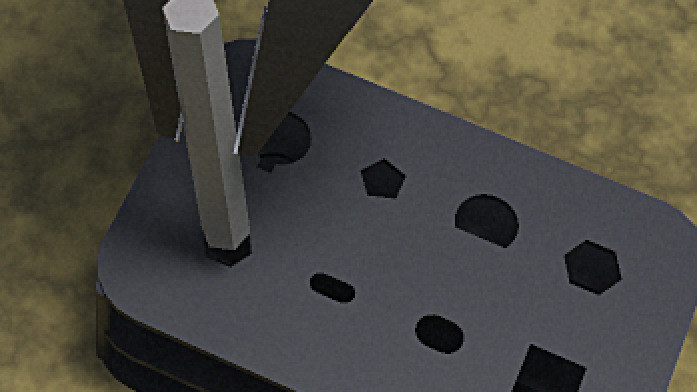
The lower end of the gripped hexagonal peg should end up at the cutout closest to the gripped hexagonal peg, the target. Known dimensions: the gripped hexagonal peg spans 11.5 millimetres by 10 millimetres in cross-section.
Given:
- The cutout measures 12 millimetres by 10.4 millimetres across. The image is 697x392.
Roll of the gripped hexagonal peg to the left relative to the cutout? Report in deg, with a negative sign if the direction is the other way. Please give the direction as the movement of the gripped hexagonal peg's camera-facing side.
-13
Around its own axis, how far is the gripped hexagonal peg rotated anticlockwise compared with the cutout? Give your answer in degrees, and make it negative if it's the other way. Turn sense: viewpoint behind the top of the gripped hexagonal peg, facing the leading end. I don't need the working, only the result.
13
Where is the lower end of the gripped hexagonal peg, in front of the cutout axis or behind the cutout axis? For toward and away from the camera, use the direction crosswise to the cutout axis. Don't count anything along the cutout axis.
in front
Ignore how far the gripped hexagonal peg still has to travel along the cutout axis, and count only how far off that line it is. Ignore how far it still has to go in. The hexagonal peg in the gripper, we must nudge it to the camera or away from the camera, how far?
Away from the camera, 2 mm.
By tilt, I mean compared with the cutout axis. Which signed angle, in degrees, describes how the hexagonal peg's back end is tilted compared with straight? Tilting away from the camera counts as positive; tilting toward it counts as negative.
+3°
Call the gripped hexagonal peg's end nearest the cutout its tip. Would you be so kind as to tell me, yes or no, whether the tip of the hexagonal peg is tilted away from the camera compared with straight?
No
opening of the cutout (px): (227, 242)
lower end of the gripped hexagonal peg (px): (226, 229)
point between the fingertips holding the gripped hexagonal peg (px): (207, 141)
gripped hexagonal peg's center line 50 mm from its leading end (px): (207, 110)
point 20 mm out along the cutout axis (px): (232, 203)
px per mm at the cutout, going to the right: 4.3
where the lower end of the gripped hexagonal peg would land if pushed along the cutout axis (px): (223, 250)
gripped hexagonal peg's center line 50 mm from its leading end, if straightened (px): (239, 122)
